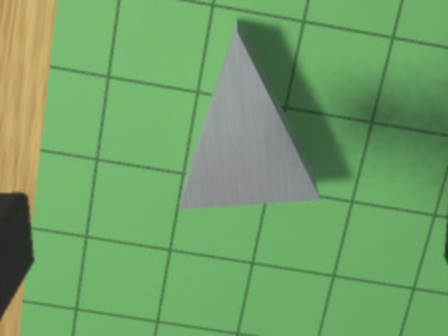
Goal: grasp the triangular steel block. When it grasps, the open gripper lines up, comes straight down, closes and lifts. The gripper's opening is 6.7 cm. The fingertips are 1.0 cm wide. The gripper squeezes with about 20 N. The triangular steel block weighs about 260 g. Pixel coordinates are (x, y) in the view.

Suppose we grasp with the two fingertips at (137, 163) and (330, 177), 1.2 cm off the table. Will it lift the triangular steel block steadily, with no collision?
Yes.
